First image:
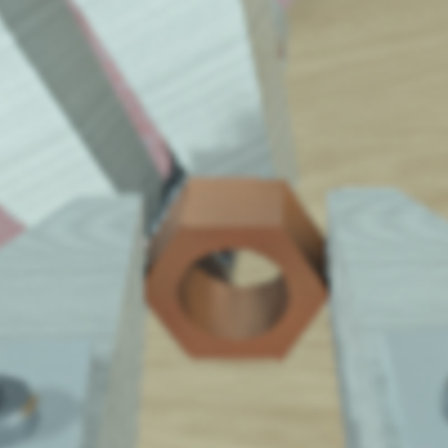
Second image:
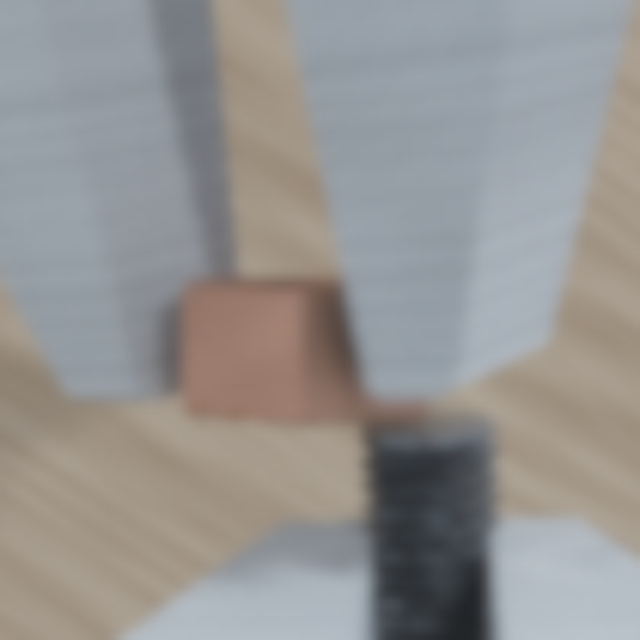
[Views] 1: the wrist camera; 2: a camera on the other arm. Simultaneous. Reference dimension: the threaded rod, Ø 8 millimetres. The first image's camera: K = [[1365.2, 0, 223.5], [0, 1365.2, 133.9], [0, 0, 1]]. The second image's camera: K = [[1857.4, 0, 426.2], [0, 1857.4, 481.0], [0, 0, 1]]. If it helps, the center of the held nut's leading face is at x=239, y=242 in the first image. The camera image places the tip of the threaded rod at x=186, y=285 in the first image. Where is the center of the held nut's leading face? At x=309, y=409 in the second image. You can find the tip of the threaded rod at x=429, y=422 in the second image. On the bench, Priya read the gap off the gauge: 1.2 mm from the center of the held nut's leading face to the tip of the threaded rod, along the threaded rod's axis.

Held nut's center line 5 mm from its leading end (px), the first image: x=235, y=280
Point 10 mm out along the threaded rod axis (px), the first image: x=170, y=356
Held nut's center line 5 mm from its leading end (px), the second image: x=310, y=317
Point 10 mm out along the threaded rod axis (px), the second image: x=427, y=240
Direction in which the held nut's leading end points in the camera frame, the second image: [-0.02, 0.99, 0.15]
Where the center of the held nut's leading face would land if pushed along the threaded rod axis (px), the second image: x=310, y=430
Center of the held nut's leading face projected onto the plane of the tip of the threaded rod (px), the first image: x=240, y=235
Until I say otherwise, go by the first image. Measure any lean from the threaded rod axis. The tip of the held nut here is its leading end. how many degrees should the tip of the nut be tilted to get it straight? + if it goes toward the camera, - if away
-4.4°
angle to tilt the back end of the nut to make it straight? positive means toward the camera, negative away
+4.4°
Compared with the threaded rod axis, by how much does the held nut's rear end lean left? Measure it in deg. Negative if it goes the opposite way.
-1.5
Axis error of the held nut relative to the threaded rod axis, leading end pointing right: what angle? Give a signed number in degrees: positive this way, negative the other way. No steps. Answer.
-1.5
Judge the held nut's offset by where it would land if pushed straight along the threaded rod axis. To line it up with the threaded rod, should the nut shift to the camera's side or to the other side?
the other side
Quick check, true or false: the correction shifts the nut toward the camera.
False
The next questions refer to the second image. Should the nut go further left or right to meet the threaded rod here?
right
